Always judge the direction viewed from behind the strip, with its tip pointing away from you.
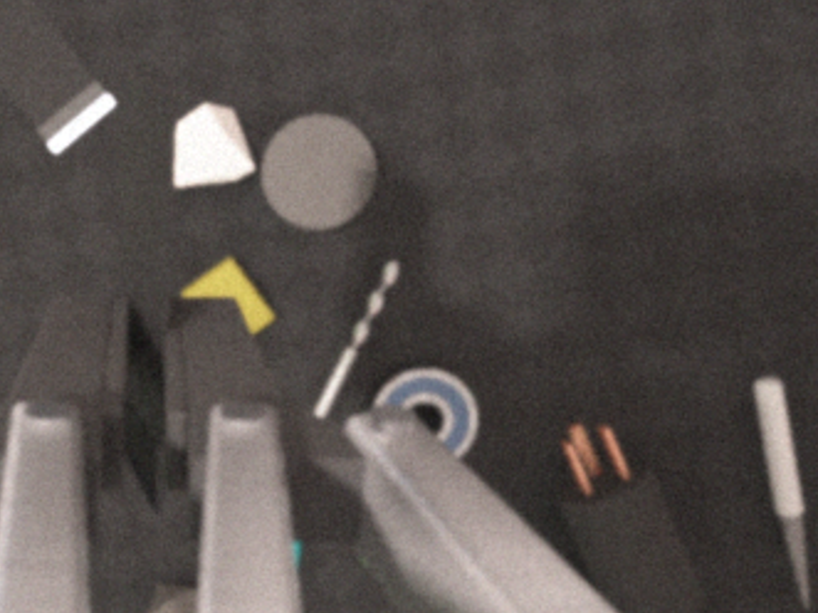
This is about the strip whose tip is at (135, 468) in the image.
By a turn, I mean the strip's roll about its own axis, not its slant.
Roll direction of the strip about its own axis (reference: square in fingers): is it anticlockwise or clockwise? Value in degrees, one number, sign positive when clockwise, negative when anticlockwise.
-15

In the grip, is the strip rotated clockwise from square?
no
